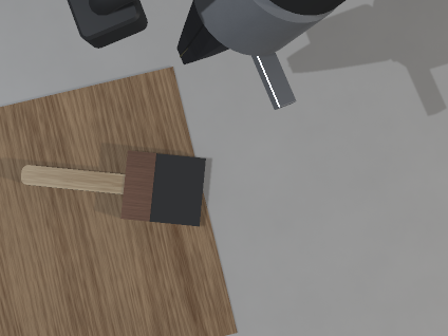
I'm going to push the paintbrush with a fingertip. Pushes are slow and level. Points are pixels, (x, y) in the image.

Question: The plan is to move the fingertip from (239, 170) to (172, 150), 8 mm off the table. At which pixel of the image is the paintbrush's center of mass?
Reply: (133, 185)

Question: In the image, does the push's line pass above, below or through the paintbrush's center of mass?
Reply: Above it

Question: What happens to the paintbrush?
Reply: It slides, and turns counterclockwise by about 20° (seen from above).
